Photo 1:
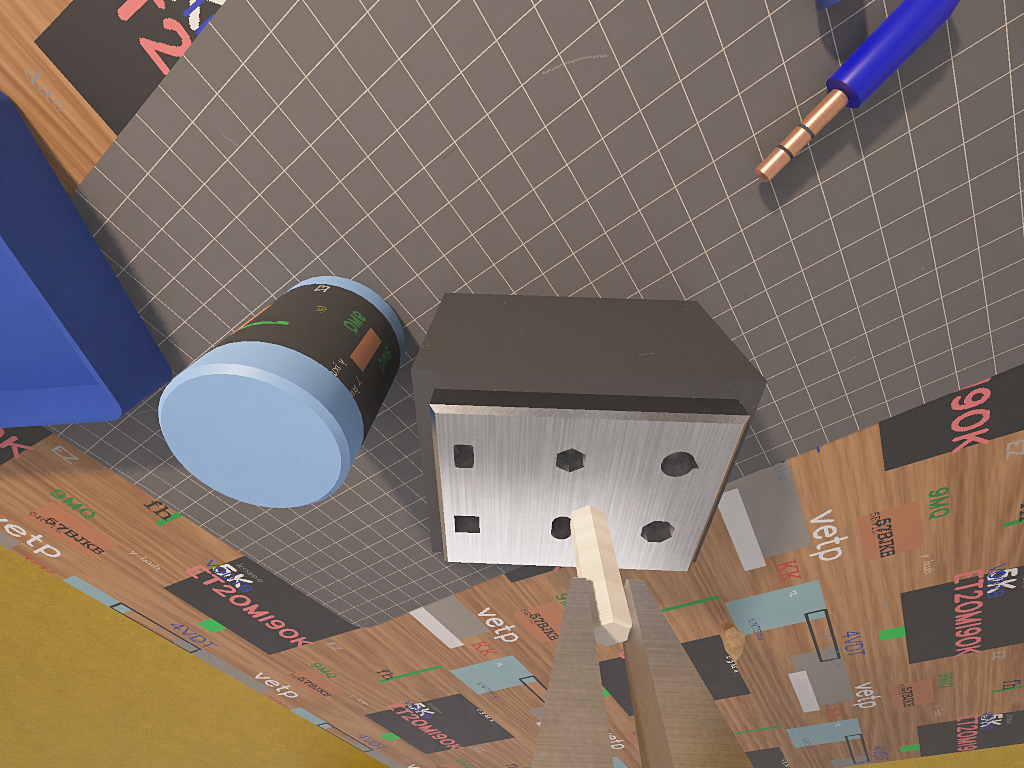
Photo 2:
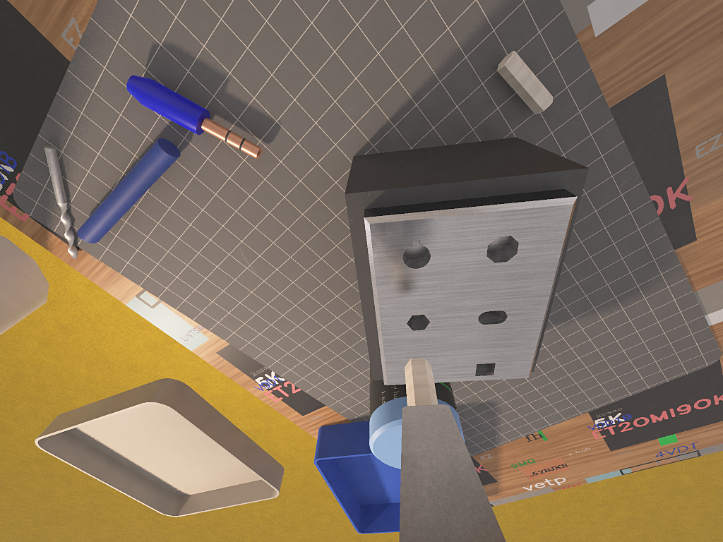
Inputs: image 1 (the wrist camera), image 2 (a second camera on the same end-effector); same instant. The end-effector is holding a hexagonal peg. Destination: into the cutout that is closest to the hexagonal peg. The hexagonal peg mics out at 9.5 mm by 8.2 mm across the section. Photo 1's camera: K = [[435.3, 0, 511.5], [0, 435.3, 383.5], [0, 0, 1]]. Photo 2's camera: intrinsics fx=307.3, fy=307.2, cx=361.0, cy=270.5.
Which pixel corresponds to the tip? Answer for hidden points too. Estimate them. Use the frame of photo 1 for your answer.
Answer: (587, 516)
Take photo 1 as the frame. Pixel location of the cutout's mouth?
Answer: (570, 460)
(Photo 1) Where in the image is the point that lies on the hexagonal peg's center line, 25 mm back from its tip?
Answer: (605, 612)
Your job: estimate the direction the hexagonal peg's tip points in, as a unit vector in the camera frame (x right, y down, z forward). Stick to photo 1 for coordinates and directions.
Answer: [0.00, -0.51, 0.86]
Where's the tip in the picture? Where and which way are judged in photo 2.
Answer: (417, 365)
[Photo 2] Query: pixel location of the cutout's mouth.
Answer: (418, 322)
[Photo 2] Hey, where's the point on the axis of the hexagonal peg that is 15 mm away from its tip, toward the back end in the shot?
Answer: (422, 402)
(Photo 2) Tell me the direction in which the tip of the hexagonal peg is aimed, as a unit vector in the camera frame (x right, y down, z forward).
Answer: [0.06, -0.51, 0.86]
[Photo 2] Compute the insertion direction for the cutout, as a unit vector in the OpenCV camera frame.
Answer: [0.03, -0.54, 0.84]
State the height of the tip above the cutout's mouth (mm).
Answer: 24 mm
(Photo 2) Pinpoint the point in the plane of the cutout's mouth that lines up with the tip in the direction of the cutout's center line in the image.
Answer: (410, 320)
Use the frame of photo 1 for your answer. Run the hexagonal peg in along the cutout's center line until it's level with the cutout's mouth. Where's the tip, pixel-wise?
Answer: (577, 452)
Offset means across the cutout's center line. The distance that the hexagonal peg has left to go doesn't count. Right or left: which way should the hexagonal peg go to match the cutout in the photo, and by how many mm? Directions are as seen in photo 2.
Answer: Right, 3 mm
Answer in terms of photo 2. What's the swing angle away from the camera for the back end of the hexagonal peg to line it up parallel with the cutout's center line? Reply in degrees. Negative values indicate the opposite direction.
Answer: 1.9
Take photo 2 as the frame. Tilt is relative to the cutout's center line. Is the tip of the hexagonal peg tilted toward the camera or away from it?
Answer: away
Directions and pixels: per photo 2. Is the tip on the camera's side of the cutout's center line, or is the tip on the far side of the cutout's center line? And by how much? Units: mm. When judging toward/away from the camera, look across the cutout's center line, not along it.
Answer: camera's side, 2 mm
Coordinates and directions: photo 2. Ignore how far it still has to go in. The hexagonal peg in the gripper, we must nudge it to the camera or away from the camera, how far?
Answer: Away from the camera, 2 mm.
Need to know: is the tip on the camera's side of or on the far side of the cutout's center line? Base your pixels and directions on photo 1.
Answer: camera's side
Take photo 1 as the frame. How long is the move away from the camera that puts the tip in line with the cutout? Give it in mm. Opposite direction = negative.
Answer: 3
